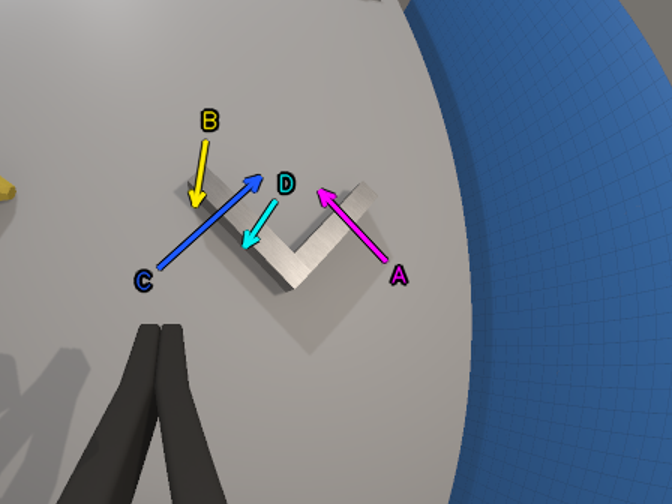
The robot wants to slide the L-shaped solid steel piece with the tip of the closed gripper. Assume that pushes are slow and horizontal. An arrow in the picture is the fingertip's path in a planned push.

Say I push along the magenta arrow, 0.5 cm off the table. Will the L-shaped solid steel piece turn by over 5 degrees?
Yes
